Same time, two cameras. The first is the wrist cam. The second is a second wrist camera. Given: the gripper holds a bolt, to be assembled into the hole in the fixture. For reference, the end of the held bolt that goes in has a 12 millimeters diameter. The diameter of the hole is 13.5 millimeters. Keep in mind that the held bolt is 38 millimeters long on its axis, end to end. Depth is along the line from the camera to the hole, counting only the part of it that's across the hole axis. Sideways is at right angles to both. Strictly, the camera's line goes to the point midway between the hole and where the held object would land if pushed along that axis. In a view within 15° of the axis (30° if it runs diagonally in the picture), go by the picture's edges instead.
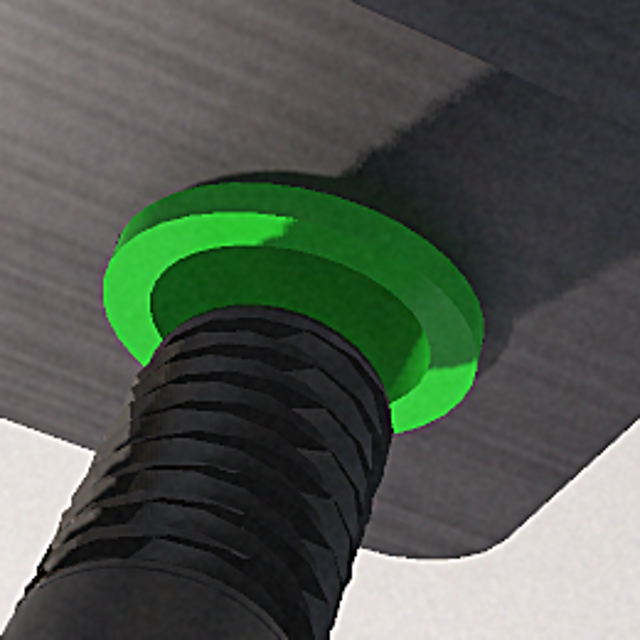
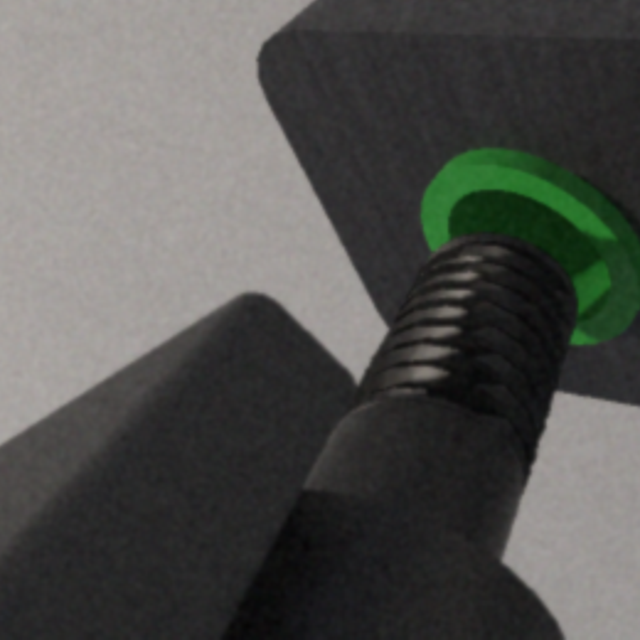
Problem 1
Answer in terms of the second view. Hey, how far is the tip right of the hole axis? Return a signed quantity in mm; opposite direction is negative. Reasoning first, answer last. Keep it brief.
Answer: Tip at (500, 295), hole at (527, 258)
Gap along the axis ≈ 3.7 mm
Pushed straight in, it lands at (525, 259)
Its miss has a component of 1.7 px left
Scale that way ≈ 13.53 px/mm
Offset = 1.7 / 13.53 = 0.1 mm
Answer: -0.1
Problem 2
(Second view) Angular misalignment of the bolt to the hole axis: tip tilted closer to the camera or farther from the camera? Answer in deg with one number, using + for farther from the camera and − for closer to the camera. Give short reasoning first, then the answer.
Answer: If it were straight, the bolt would be seen about 58° from end-on
It's seen about 42° from end-on
Its tail end leans 58 - 42 = 16° closer to the camera, so its tip points farther from the camera
Answer: 16
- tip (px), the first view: (269, 403)
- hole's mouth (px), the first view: (289, 333)
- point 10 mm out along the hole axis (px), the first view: (231, 524)
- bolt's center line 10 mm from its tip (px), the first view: (204, 559)
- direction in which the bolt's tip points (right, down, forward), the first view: [0.09, -0.44, 0.89]
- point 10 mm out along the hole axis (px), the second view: (455, 363)
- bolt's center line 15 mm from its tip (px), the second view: (432, 455)
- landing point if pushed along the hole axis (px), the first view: (290, 337)
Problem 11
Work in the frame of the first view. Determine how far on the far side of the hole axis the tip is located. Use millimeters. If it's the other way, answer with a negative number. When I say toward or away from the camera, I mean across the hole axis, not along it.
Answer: 0.3
